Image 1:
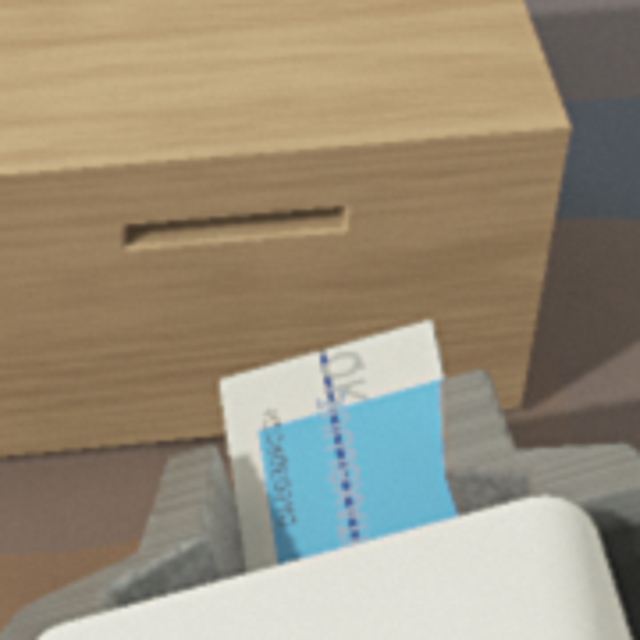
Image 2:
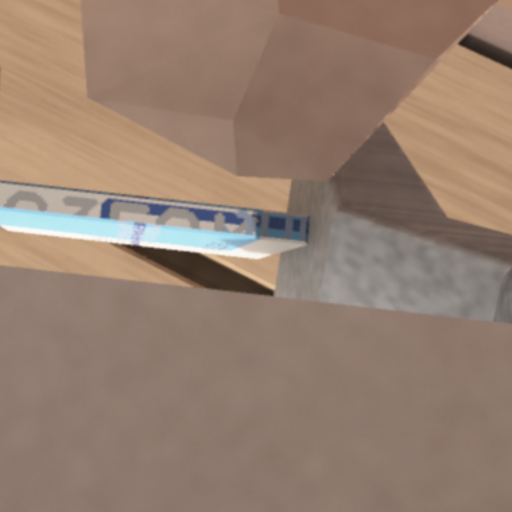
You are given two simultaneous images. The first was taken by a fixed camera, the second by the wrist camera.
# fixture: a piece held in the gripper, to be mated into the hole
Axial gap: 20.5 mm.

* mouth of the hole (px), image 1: (236, 228)
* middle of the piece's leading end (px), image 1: (326, 354)
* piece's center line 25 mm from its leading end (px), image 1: (359, 539)
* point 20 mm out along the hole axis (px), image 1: (268, 356)
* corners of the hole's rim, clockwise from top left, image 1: (127, 227), (346, 208), (344, 229), (126, 248)
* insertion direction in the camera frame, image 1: [-0.15, -0.70, 0.70]
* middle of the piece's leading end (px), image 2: (133, 233)
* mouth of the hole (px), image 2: (195, 266)
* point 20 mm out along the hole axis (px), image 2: (193, 264)
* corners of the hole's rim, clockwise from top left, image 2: (102, 203), (304, 305), (292, 332), (89, 228)
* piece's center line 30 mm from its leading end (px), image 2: (138, 212)
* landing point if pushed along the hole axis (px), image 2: (144, 239)
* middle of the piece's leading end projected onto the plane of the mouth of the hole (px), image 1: (291, 224)
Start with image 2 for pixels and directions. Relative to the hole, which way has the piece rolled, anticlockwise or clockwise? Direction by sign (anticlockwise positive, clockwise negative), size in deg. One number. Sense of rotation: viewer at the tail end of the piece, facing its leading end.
+20.4
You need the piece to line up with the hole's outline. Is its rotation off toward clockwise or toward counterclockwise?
It's off toward counterclockwise.
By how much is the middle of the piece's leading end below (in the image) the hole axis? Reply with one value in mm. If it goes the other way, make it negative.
-3
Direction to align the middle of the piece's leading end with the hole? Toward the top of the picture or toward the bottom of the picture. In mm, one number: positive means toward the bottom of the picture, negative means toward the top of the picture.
+3
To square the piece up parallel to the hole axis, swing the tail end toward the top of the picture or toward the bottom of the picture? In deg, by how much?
down, 0.9°
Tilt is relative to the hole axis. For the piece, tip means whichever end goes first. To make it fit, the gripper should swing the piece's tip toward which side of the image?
Right
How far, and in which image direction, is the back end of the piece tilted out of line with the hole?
4.1° to the right
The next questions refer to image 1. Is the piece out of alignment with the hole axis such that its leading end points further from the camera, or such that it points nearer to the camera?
nearer
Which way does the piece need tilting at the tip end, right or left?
Left
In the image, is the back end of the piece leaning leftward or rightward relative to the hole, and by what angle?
Leftward, 3.8°
